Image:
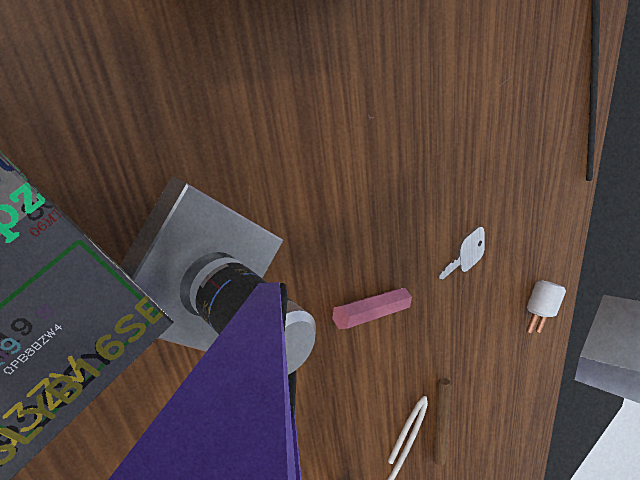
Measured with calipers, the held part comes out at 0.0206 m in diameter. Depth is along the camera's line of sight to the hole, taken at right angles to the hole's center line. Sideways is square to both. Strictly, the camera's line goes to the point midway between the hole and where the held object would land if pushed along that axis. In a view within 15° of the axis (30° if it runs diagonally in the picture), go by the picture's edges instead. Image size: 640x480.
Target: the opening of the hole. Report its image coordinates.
[212, 284]

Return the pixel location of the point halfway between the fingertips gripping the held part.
[276, 332]

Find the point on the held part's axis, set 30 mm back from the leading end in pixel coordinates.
[270, 331]

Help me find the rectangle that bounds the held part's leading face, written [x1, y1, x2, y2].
[192, 260, 238, 307]

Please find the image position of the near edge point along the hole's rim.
[189, 266]

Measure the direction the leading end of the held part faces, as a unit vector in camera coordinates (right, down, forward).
[-0.64, -0.36, 0.68]

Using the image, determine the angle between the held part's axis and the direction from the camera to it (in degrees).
41°

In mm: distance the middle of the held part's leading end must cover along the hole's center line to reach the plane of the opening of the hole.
3.2 mm

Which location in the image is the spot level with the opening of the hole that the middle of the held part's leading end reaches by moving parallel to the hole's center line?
[211, 281]

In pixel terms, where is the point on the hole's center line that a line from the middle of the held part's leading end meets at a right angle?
[217, 288]

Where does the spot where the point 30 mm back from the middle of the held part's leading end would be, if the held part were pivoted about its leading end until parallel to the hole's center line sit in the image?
[269, 324]

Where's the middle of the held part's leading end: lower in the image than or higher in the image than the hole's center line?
Higher

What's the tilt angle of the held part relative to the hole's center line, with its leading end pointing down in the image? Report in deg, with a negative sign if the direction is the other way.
-2

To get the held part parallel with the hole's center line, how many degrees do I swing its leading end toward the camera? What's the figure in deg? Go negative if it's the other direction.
-4

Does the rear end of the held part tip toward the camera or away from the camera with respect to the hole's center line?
Away

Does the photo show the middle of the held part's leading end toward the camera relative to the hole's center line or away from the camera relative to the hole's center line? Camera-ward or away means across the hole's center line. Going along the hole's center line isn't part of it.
Toward
